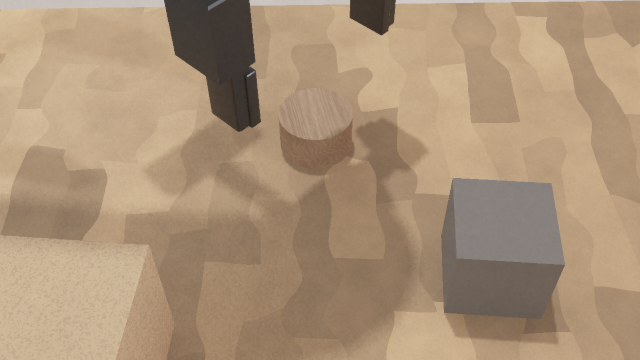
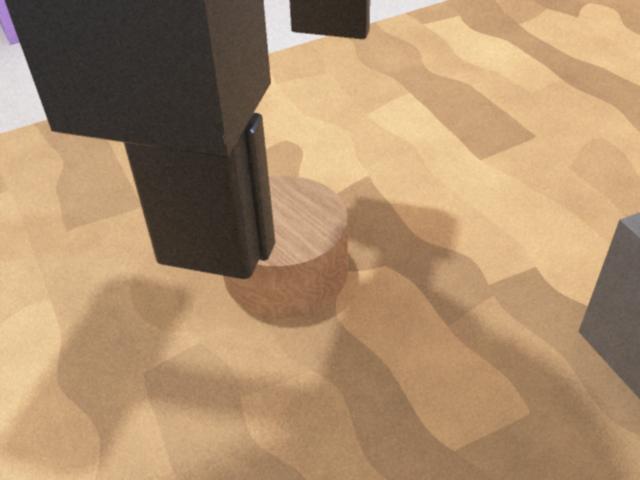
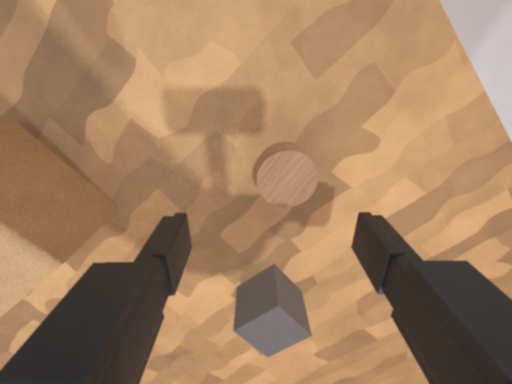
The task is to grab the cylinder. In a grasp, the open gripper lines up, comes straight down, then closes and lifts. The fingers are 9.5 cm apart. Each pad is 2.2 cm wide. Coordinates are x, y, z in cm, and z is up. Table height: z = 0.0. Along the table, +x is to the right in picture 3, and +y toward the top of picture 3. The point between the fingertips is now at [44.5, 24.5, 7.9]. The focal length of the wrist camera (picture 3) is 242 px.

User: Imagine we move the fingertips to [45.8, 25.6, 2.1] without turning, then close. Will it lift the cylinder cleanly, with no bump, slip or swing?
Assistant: Yes.
